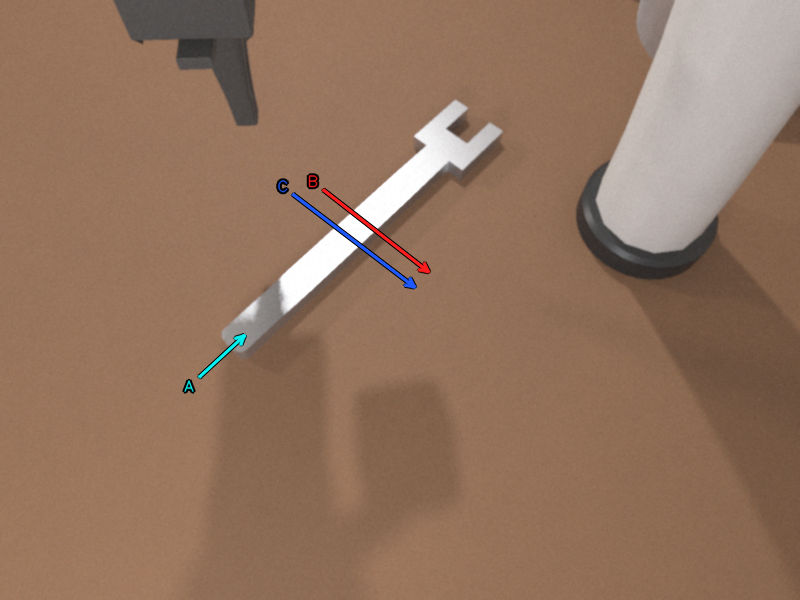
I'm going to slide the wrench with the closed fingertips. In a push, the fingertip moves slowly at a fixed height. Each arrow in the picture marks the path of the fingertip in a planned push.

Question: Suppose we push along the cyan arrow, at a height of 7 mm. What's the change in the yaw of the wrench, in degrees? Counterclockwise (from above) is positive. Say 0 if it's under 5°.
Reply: 0

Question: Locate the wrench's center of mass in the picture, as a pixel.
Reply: [377, 213]
